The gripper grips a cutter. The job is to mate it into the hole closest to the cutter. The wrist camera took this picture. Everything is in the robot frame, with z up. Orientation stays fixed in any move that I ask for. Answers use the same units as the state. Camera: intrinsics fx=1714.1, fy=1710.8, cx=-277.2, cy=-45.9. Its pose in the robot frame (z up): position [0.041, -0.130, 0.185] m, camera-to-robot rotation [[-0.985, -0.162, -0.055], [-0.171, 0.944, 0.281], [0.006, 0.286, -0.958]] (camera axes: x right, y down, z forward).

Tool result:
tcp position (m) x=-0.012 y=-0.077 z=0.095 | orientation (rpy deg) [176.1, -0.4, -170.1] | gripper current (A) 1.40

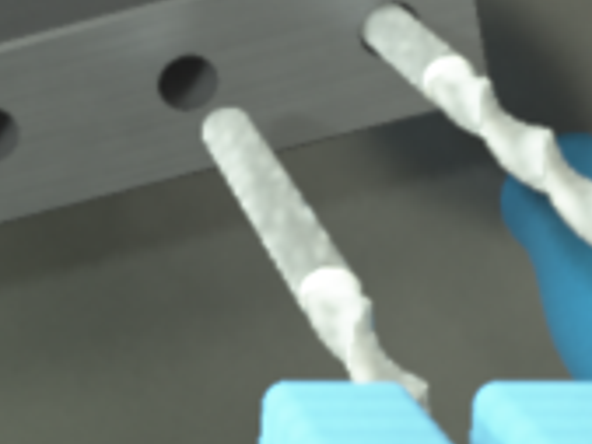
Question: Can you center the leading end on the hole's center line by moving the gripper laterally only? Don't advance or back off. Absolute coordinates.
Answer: x=-0.010 y=-0.078 z=0.095
